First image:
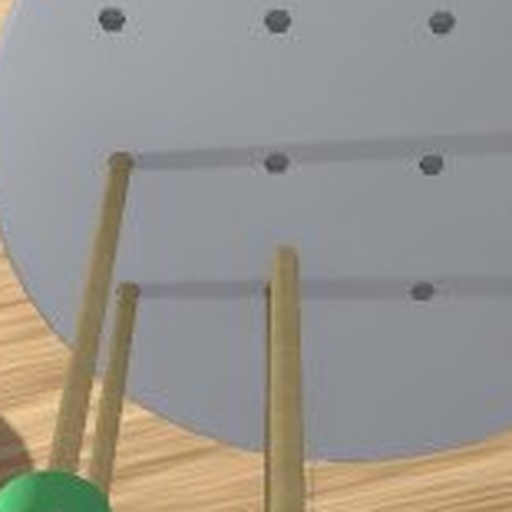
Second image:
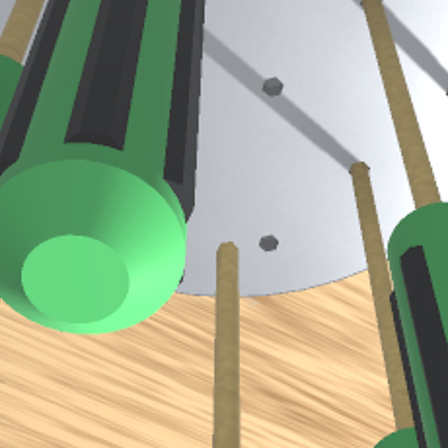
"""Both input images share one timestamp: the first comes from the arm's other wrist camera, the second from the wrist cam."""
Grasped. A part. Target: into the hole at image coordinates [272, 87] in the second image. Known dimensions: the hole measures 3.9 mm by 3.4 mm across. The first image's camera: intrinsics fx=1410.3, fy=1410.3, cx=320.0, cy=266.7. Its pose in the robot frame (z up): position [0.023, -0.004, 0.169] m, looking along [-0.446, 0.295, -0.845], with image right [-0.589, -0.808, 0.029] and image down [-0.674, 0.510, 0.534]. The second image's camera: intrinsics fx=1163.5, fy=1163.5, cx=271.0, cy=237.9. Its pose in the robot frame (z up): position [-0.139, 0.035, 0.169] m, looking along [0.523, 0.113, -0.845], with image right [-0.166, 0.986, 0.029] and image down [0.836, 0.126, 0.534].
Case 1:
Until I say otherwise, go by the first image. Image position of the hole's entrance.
[276, 163]
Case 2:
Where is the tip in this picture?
[284, 255]
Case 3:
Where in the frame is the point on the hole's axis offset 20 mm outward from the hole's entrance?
[277, 233]
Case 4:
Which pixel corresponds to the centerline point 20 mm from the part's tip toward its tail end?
[286, 355]
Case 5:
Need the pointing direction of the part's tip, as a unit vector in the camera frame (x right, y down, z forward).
[-0.03, -0.53, 0.84]
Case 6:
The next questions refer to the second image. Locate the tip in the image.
[227, 249]
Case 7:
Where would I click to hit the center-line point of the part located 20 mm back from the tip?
[227, 332]
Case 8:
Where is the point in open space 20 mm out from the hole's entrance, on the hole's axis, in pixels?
[276, 140]
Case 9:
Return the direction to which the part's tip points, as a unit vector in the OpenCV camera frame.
[-0.03, -0.53, 0.84]
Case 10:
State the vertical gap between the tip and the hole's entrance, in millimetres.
41.7
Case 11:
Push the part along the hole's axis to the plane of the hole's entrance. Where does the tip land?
[228, 120]
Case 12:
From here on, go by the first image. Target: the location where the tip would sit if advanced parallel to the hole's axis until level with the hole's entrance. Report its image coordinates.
[282, 102]
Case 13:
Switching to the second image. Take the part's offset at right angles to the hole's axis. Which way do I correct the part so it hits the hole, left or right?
right
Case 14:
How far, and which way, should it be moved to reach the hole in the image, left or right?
7.9 mm right
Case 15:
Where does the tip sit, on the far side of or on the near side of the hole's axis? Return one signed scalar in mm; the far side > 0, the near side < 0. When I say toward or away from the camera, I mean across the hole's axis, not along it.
6.1
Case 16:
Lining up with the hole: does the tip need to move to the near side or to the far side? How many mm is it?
6.1 mm to the near side
